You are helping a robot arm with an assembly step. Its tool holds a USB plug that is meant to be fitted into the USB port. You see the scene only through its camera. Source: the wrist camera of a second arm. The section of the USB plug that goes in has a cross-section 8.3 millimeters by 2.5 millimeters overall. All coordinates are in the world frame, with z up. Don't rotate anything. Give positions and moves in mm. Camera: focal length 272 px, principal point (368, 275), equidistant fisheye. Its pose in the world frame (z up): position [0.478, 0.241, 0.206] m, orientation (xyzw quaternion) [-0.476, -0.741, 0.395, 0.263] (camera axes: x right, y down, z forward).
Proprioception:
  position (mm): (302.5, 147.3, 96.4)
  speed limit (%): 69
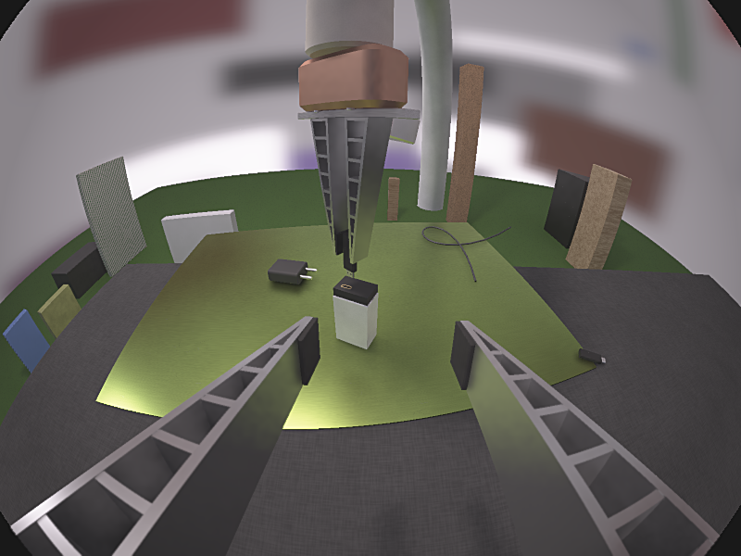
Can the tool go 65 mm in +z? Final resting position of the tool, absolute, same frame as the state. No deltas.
(302.5, 147.3, 161.4)
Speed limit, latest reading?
69%
